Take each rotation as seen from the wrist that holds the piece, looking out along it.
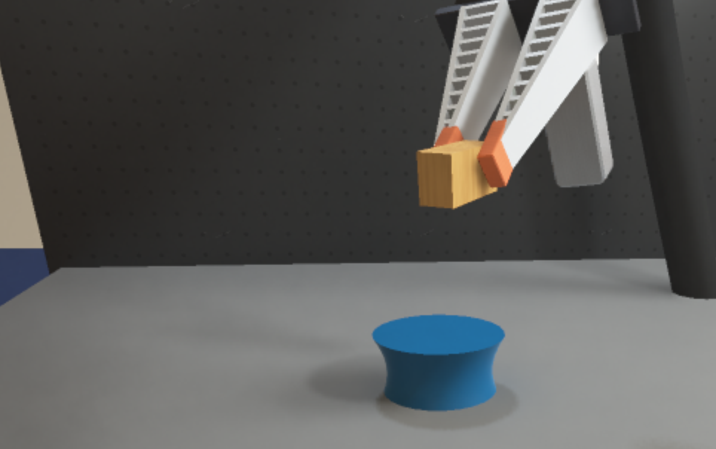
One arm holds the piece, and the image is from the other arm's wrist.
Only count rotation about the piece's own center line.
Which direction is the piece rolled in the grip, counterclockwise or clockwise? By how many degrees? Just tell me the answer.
counterclockwise, 9 degrees
